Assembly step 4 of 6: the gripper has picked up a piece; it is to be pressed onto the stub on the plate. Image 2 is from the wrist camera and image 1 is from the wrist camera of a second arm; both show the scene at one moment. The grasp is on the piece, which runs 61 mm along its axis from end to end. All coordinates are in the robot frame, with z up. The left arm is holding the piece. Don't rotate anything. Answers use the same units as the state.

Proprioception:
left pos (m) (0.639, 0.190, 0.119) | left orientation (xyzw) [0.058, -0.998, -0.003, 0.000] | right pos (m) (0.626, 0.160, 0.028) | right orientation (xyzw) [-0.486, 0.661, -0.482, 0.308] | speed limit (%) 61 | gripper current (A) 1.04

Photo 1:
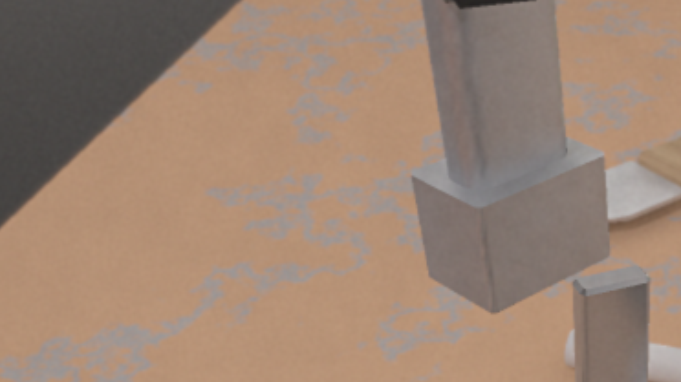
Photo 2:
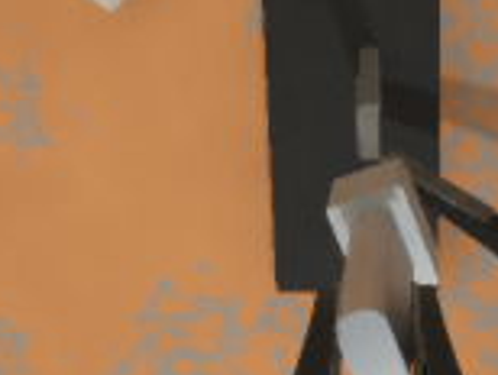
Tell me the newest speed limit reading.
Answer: 61%
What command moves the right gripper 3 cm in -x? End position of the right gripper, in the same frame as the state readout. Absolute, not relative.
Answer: (0.596, 0.160, 0.028)
